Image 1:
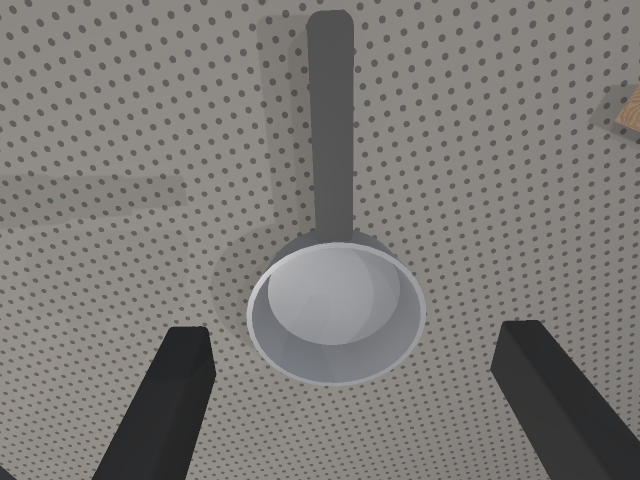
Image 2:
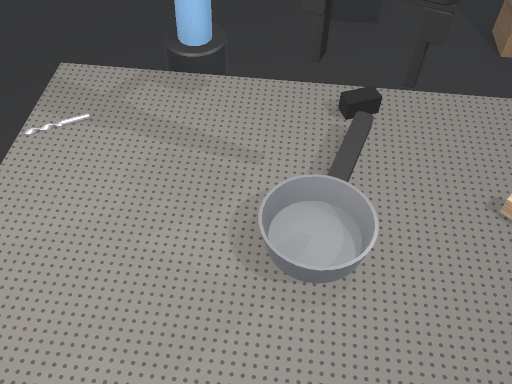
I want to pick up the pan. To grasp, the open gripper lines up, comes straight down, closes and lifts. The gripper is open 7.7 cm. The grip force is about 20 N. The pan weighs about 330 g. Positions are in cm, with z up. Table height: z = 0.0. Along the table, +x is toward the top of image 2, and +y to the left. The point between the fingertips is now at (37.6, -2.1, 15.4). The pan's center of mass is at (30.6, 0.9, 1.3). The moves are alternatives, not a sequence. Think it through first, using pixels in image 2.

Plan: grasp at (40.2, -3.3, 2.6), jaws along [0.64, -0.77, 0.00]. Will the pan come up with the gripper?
Open fingertips: (326, 164) and (373, 134)
Their height above the table: 2.6 cm
Way in: a finger hits the pan at (370, 126).
Answer: No.

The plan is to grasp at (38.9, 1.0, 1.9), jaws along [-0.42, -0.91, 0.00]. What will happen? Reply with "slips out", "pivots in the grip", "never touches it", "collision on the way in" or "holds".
Open fingertips: (281, 150) and (345, 171)
Their height above the table: 1.9 cm
Way in: a finger hits the pan at (351, 160).
Answer: collision on the way in
